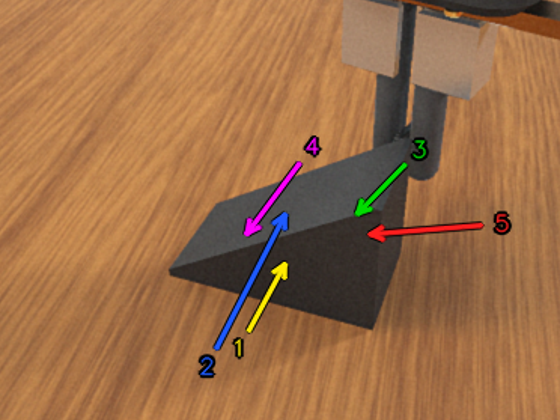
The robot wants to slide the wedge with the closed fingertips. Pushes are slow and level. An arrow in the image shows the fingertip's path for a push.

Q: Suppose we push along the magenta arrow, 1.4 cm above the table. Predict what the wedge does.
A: It slides, and turns counterclockwise by about 45° (seen from above).
